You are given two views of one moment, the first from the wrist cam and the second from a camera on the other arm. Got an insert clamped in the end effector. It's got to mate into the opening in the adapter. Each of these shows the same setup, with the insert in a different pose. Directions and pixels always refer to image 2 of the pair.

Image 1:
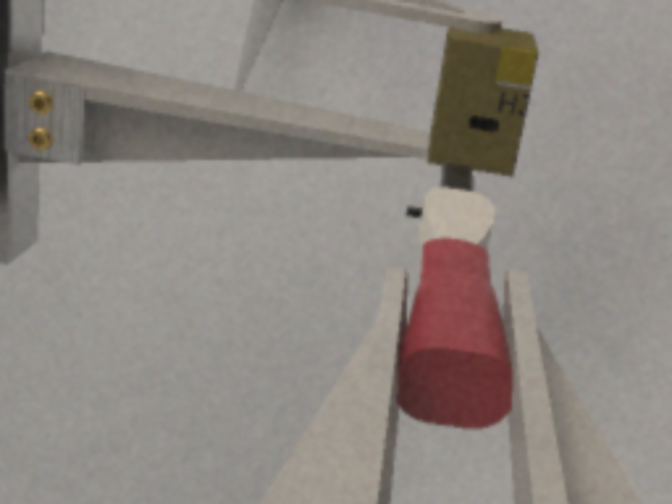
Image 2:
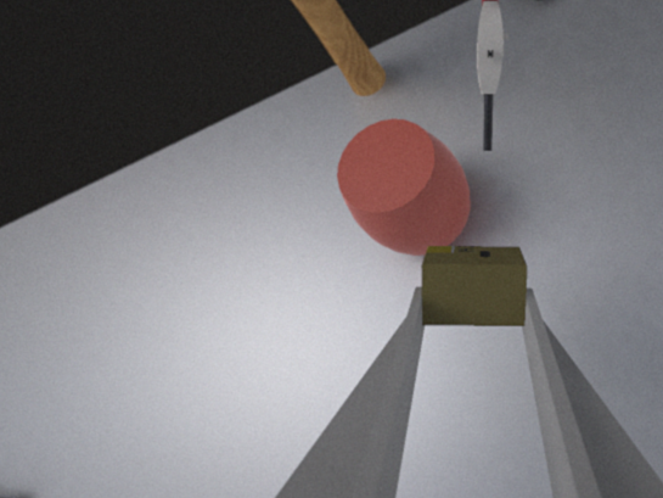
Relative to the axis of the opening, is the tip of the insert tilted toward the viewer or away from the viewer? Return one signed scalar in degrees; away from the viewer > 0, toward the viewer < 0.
0.0
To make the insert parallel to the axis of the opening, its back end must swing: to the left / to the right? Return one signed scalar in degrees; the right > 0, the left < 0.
0.0
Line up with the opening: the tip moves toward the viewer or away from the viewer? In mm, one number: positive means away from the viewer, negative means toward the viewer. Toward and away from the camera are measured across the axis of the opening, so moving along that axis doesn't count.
5.1
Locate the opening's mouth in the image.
(485, 253)
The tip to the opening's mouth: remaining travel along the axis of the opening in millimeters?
26.8 mm

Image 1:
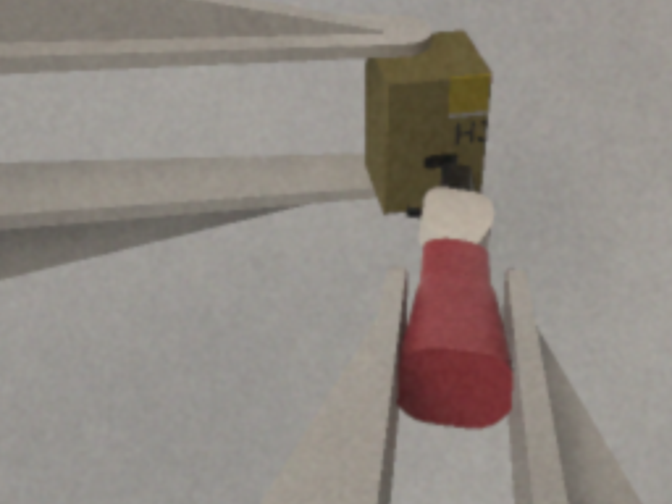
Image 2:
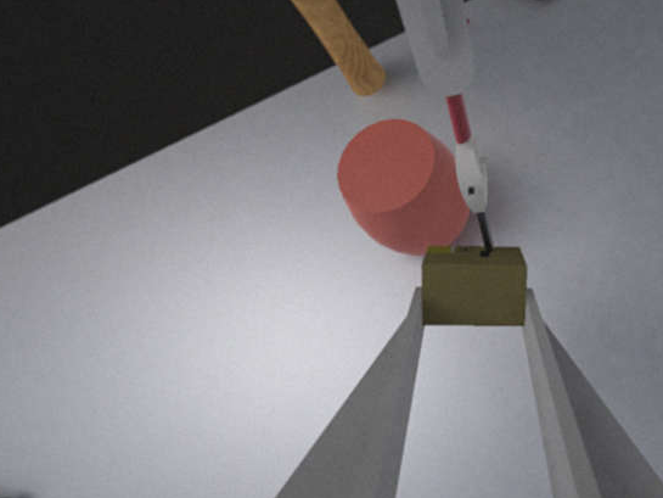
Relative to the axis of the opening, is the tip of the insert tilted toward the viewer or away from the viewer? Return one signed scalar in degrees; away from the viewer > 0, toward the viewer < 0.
17.7
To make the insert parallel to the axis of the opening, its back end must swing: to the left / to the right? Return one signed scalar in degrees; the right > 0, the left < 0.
12.2
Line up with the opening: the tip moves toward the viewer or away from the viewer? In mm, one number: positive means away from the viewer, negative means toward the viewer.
-2.6
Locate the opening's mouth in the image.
(485, 253)
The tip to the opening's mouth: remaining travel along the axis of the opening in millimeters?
1.0 mm
